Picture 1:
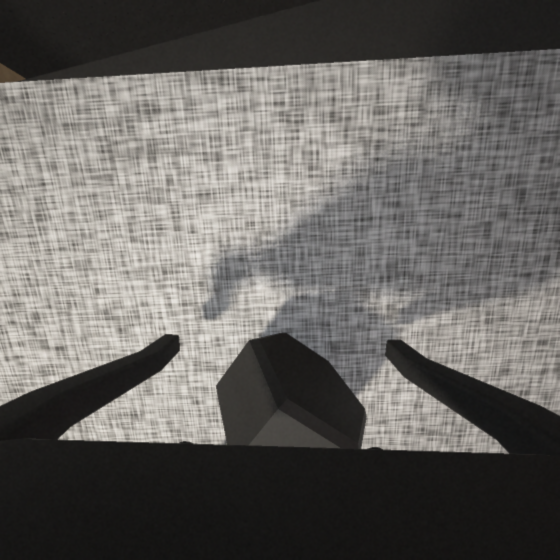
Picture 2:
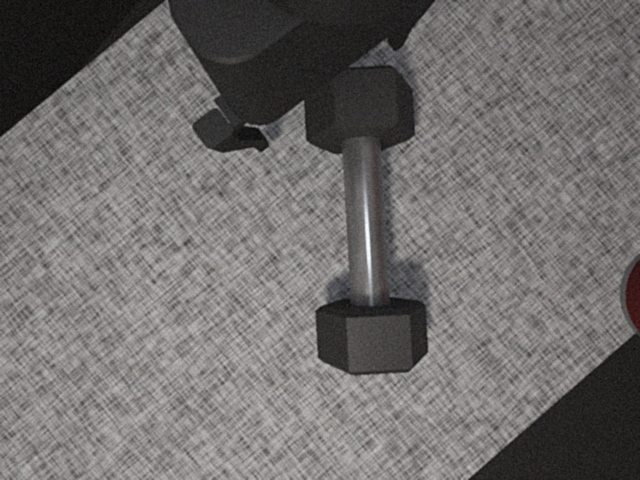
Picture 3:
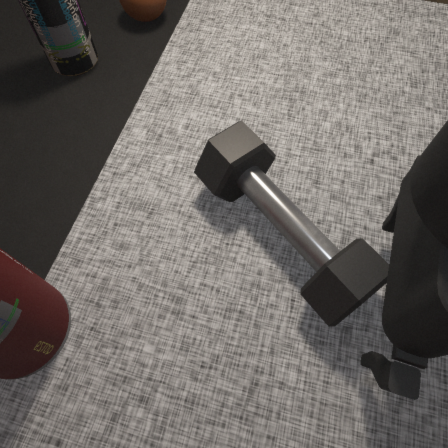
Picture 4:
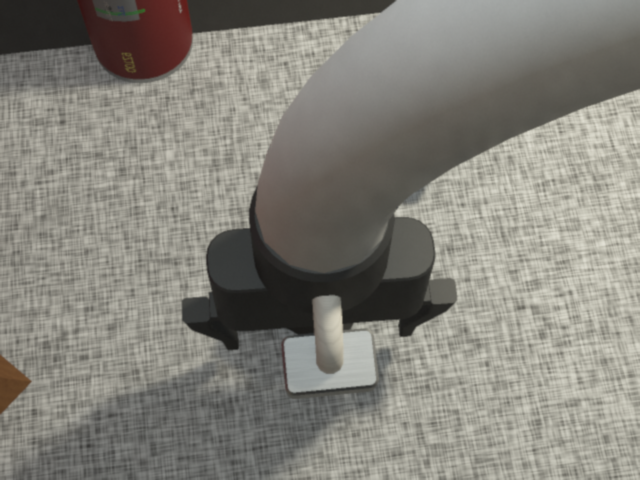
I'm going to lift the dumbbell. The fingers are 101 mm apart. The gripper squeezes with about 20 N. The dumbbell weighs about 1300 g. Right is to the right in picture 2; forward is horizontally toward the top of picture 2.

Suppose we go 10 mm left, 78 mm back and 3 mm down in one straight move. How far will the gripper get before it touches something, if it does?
About 27 mm
